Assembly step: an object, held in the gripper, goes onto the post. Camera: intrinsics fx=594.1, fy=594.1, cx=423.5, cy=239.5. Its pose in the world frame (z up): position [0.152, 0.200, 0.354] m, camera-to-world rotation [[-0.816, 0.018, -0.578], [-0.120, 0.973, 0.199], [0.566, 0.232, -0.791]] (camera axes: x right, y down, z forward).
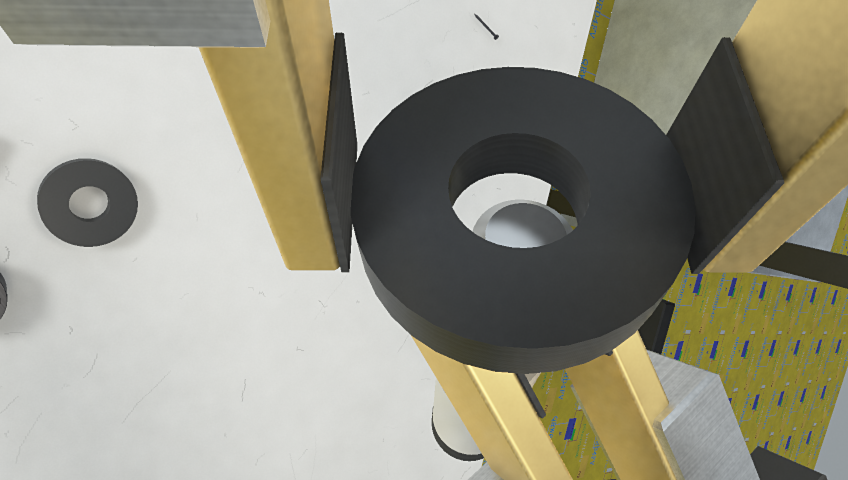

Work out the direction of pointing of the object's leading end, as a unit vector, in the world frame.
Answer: [-0.52, 0.66, -0.53]

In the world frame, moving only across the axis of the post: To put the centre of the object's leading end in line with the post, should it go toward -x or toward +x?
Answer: -x

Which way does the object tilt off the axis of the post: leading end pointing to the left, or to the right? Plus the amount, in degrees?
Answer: 3.2° right

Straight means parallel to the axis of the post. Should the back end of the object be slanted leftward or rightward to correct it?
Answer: It should be slanted rightward.

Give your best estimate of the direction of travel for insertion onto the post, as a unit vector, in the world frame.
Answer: [-0.48, 0.66, -0.57]

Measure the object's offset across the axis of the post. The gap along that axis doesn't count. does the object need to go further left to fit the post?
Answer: no

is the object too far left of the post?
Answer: yes
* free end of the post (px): (526, 237)
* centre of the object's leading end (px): (512, 224)
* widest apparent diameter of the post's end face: 83 px
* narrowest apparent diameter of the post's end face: 69 px
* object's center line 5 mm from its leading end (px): (515, 205)
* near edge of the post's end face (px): (516, 272)
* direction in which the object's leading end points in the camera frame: [0.05, 0.51, 0.86]
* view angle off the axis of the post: 31.8°
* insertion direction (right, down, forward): [-0.01, 0.50, 0.87]
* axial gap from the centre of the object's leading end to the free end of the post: 3.1 mm
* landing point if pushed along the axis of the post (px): (510, 235)
